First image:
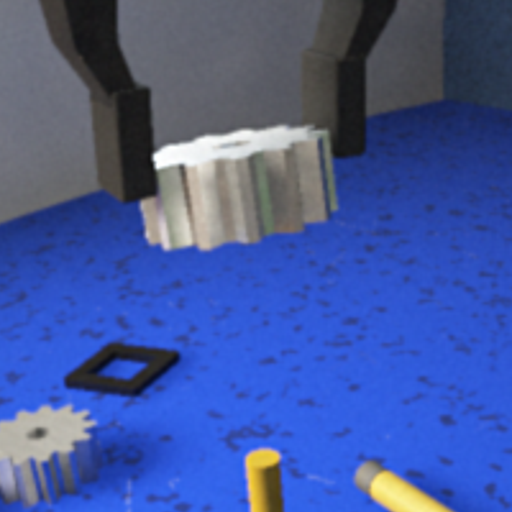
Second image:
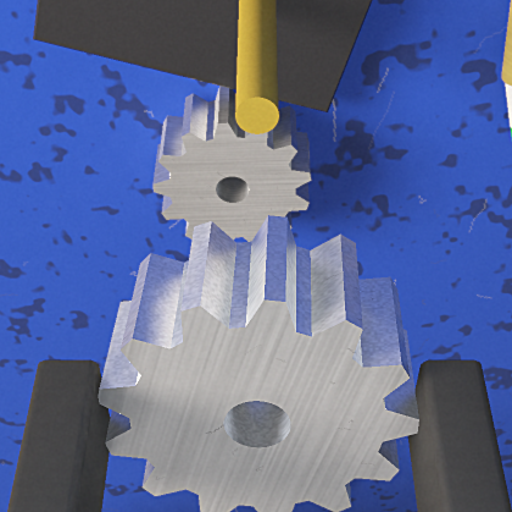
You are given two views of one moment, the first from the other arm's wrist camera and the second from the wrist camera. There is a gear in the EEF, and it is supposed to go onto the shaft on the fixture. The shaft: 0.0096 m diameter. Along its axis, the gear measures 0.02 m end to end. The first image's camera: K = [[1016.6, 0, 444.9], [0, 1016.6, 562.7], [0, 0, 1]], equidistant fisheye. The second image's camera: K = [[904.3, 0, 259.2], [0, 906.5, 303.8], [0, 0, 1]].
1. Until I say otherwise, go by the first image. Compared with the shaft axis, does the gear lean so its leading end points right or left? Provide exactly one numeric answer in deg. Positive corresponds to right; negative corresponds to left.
+5
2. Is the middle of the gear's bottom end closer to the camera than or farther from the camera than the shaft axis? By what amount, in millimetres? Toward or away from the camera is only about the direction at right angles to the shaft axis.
2 mm farther
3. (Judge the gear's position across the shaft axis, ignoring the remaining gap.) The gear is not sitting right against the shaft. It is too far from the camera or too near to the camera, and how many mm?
Too far from the camera, by 2 mm.
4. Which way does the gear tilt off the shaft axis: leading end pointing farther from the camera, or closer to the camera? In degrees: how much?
5 degrees closer
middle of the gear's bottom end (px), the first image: (242, 222)
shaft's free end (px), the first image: (262, 458)
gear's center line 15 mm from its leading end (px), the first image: (233, 165)
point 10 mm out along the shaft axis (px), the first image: (259, 426)
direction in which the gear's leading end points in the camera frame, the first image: [0.08, 0.84, 0.54]
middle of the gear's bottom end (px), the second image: (261, 335)
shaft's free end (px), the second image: (257, 116)
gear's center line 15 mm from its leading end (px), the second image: (258, 399)
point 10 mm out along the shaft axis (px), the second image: (257, 142)
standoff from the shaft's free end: 68 mm
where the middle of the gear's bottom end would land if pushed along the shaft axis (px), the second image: (261, 107)
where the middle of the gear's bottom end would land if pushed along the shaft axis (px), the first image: (261, 453)
